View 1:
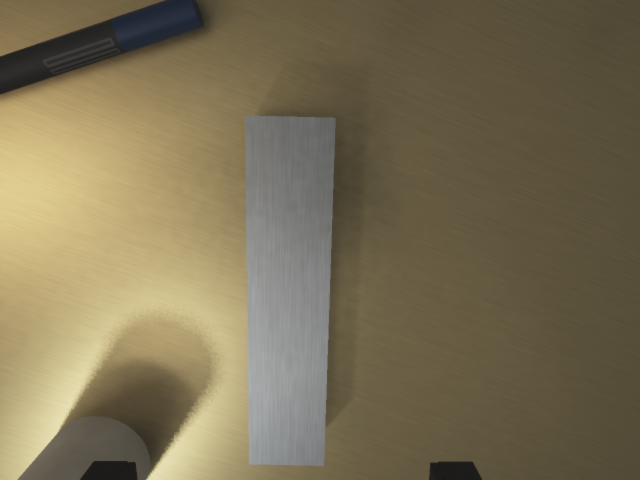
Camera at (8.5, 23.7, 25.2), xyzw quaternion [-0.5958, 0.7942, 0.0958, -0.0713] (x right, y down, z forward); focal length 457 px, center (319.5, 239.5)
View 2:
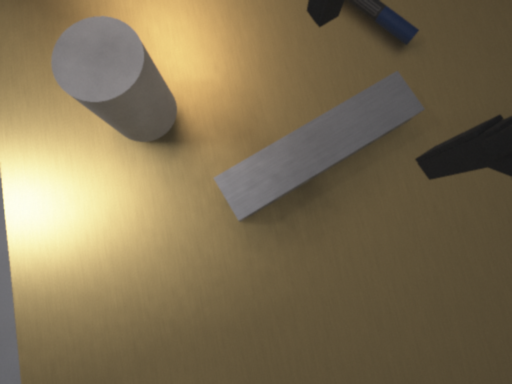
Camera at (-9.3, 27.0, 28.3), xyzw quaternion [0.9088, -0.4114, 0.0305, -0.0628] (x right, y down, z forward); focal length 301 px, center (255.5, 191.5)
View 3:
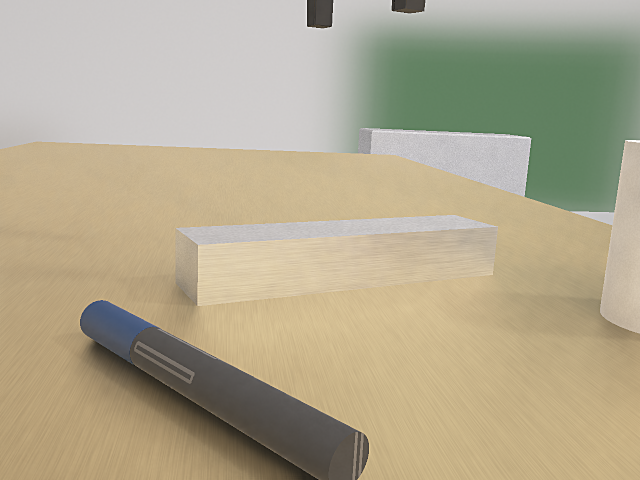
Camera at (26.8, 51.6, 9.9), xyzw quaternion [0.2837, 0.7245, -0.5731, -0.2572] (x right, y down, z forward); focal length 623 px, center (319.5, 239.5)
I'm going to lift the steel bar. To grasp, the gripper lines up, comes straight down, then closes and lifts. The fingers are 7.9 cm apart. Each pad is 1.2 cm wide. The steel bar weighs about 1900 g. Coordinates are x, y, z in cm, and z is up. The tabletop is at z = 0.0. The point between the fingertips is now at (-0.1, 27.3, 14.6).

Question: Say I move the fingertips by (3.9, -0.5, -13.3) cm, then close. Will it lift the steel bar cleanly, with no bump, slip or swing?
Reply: No.

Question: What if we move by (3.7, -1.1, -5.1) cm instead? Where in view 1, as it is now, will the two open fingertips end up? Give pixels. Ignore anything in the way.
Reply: (184, 283) and (403, 283)
